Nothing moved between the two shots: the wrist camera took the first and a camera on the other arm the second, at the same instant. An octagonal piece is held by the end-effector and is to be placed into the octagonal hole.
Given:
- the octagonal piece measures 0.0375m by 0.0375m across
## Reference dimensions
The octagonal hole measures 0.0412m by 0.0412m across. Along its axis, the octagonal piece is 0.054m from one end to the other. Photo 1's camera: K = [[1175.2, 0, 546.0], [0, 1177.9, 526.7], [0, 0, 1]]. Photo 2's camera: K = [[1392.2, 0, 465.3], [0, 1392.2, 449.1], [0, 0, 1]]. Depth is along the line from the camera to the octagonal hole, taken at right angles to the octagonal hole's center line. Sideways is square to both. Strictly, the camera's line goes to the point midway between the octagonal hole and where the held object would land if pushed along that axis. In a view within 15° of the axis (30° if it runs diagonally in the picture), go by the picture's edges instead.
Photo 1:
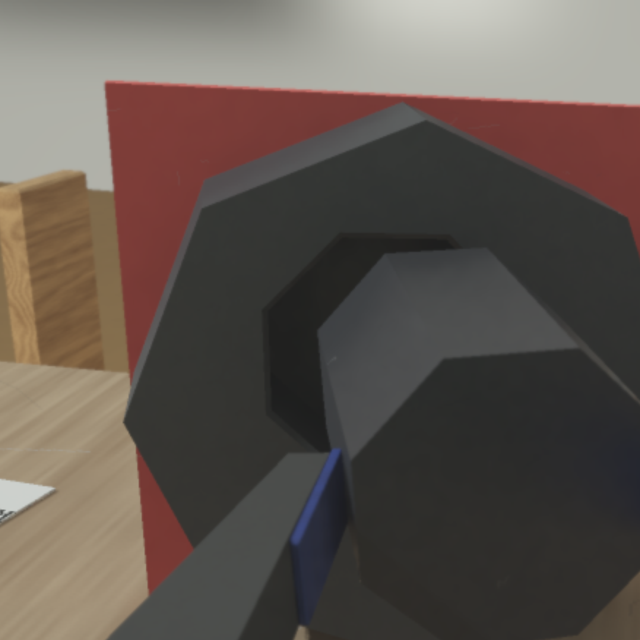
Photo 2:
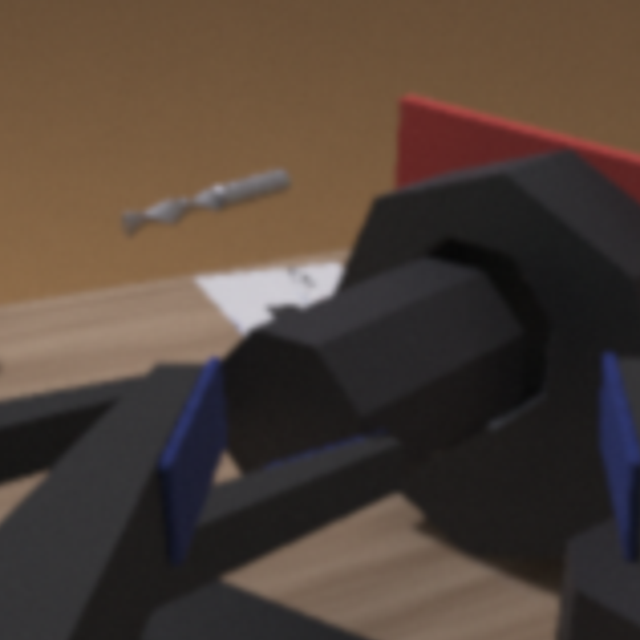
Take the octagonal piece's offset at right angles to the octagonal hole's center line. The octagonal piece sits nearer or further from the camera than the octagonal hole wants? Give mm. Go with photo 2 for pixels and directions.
Nearer, 6.5 mm.
